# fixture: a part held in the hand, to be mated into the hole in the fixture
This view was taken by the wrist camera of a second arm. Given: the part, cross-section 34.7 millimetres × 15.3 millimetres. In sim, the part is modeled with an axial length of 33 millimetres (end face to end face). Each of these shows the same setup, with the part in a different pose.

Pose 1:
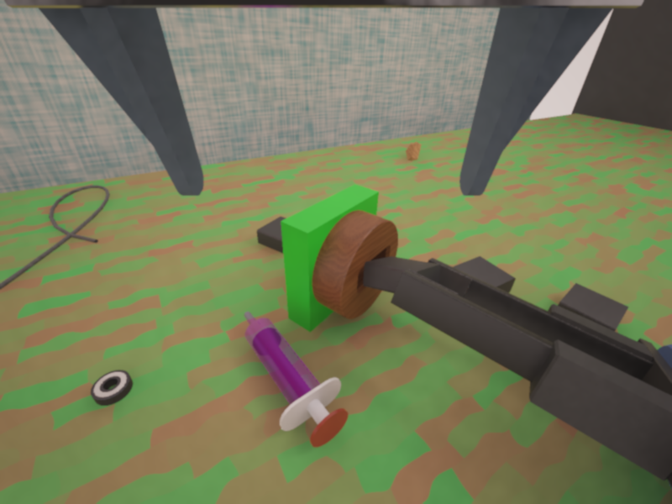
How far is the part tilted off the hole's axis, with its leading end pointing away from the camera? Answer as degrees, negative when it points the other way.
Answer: 10
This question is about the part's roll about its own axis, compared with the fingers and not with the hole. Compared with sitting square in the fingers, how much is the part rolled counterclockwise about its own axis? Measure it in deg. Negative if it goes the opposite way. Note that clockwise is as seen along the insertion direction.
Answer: -1
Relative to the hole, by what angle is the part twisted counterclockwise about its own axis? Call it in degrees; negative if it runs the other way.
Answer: -21
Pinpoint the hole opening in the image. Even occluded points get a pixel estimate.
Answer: [374, 268]
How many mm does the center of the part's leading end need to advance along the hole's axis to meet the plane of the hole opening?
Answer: 3.3 mm

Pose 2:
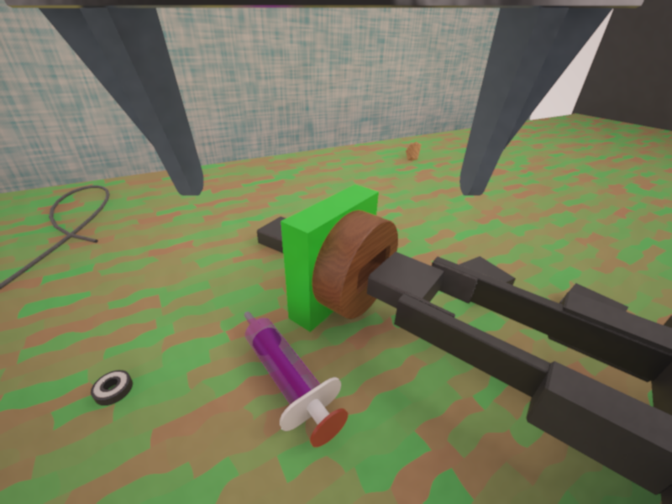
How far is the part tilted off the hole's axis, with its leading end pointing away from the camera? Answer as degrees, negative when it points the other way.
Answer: 0
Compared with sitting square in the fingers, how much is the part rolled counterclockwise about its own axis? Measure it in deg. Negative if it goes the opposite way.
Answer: 0
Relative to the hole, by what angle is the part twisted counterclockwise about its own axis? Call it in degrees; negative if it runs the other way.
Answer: 0
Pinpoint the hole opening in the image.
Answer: [374, 268]
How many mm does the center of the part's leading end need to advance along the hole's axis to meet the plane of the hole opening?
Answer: 5.8 mm

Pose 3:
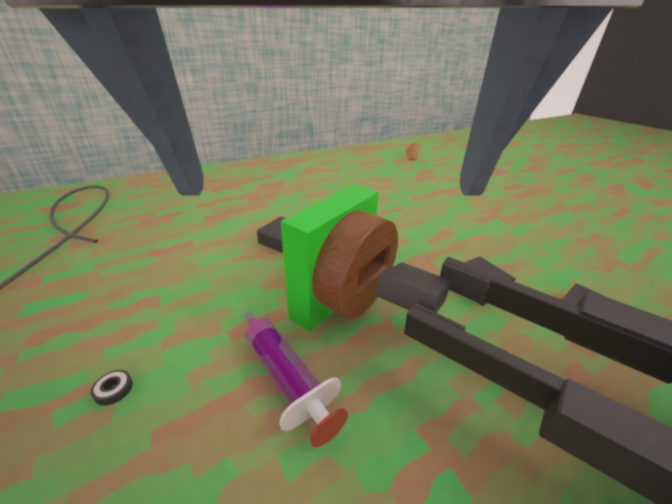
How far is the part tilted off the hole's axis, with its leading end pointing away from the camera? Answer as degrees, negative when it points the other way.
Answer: -3
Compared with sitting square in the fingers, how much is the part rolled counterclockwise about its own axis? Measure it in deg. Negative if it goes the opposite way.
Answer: -27
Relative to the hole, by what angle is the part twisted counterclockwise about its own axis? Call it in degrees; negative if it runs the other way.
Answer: -18
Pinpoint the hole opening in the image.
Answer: [374, 268]
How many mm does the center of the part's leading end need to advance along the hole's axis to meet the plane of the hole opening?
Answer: 12.6 mm

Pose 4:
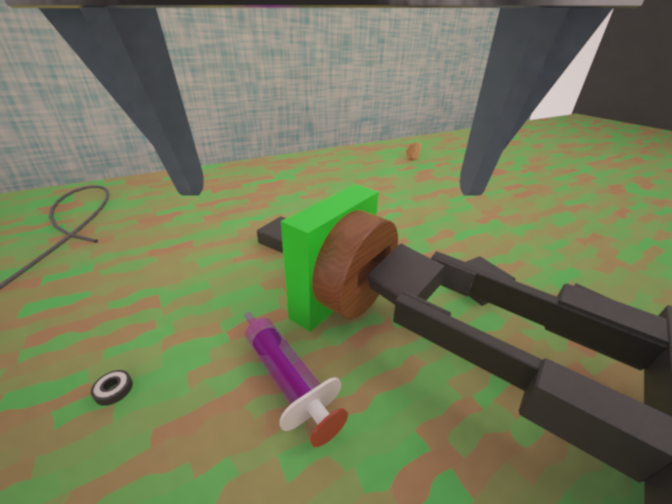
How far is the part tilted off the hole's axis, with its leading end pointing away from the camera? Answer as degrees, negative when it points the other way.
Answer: 8
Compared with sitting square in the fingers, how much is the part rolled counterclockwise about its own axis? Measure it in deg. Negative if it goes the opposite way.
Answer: 16
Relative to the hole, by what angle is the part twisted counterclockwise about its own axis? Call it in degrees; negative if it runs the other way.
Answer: 21
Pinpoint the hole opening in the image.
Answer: [374, 268]
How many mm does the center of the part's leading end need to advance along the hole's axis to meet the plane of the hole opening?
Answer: 3.5 mm

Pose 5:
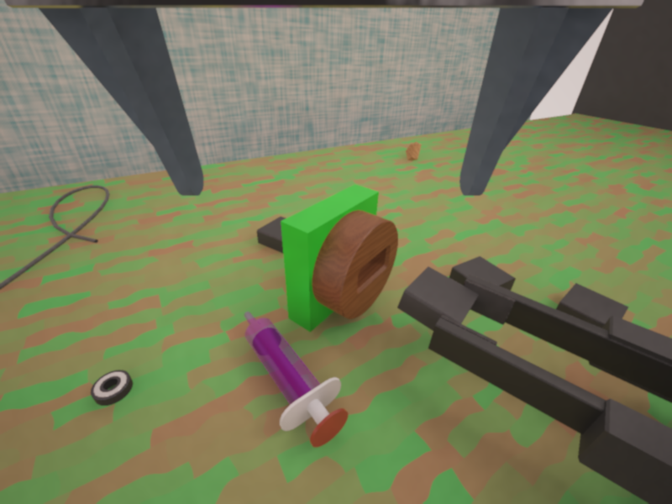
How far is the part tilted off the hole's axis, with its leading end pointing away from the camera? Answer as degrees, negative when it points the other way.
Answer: -5
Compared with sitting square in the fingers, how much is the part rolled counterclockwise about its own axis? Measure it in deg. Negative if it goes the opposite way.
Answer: -5
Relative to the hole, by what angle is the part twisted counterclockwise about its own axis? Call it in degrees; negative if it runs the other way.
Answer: -5
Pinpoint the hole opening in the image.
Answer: [374, 268]
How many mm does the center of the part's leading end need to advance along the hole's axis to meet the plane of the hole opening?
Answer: 27.7 mm

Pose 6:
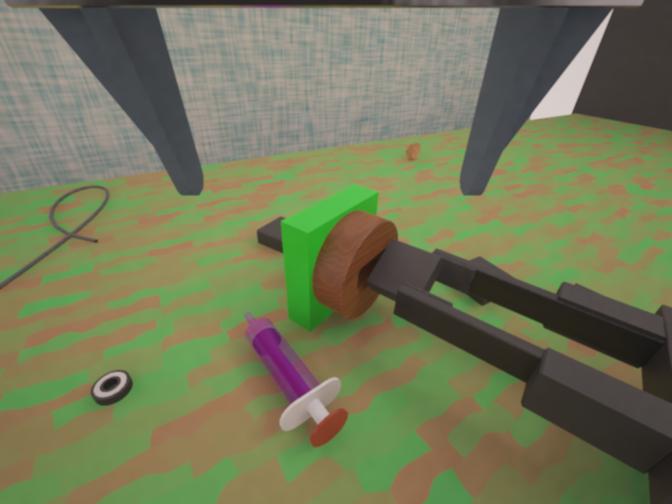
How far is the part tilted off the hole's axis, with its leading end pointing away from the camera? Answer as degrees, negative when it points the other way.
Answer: 1
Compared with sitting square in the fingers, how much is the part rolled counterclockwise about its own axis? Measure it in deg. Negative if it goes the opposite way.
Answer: 31
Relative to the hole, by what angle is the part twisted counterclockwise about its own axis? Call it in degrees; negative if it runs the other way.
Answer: 31
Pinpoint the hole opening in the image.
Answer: [374, 268]
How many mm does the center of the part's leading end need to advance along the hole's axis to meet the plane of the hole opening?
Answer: 2.2 mm

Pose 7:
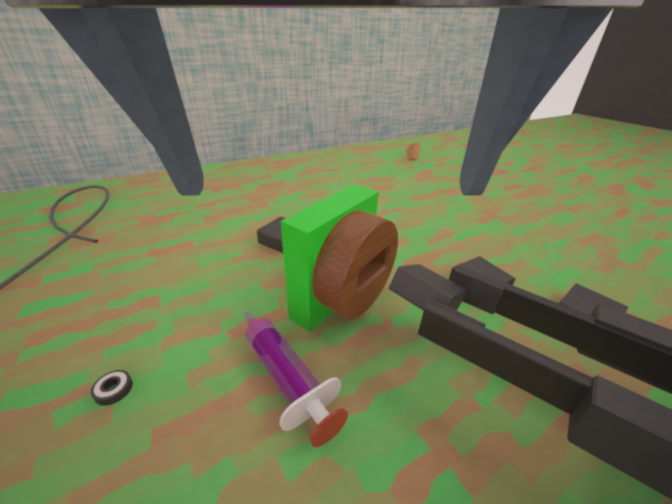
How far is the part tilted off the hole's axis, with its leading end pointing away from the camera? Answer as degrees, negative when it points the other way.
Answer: 2
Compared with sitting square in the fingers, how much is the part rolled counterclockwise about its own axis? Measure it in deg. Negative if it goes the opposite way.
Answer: -21
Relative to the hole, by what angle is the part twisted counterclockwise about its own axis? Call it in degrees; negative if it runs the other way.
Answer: -25
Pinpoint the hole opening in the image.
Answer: [374, 268]
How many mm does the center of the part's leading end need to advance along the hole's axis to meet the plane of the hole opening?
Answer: 20.3 mm
